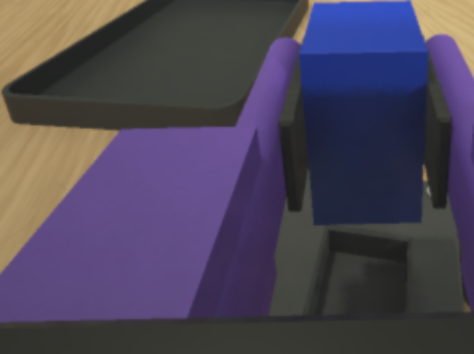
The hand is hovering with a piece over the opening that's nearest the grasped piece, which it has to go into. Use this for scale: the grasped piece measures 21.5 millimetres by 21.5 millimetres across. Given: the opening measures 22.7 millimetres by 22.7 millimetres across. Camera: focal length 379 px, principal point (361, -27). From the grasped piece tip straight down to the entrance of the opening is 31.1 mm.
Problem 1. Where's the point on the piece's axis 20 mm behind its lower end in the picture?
(364, 106)
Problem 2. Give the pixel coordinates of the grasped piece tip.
(366, 180)
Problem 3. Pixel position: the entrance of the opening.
(361, 275)
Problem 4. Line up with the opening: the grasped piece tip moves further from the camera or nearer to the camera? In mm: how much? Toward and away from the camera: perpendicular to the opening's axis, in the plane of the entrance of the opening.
0.1 mm further
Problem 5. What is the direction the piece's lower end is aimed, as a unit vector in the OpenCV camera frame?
[0.02, 0.95, 0.32]
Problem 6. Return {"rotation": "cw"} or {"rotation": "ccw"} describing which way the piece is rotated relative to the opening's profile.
{"rotation": "ccw"}
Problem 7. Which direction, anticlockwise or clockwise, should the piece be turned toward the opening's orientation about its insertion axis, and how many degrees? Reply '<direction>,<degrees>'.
clockwise,8.8
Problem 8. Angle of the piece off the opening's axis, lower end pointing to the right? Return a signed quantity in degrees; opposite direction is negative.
1.6
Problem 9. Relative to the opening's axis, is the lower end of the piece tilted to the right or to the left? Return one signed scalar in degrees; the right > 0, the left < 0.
1.6
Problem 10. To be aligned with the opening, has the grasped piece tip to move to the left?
Yes
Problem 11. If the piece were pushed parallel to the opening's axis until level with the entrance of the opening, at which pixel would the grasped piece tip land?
(365, 276)
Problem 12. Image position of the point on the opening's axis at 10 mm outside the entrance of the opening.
(361, 246)
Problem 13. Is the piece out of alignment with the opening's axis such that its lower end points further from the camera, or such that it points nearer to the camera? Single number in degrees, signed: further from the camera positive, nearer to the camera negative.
0.5
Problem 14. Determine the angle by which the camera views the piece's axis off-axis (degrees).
42.7
